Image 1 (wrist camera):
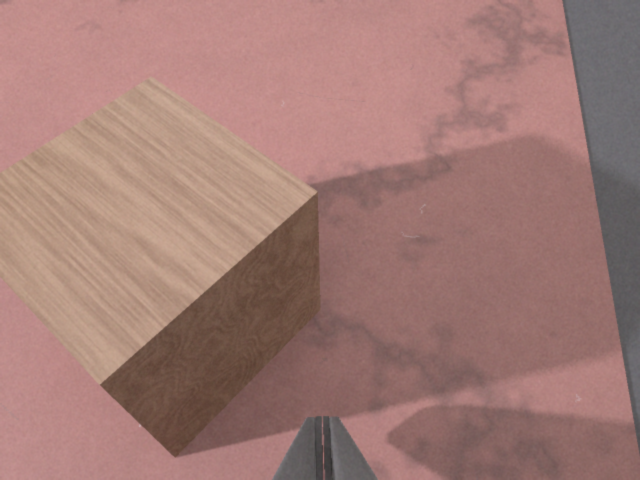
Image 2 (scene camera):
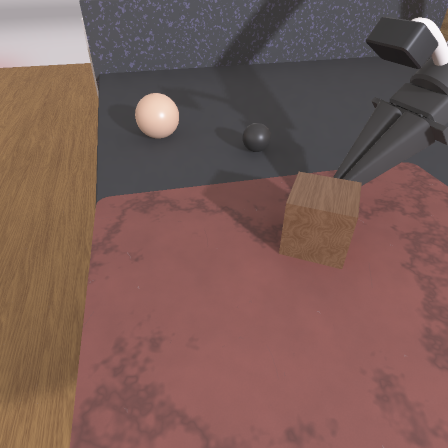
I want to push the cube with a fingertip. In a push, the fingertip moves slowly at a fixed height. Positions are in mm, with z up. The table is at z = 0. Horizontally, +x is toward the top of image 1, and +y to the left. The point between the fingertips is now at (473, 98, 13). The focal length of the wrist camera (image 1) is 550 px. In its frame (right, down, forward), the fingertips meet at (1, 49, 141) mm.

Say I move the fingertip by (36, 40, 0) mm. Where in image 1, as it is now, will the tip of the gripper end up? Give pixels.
(184, 304)

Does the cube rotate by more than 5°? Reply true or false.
false

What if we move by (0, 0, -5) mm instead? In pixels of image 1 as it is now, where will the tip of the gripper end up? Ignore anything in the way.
(322, 435)

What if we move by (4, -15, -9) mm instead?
(376, 425)

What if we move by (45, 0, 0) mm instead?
(322, 276)
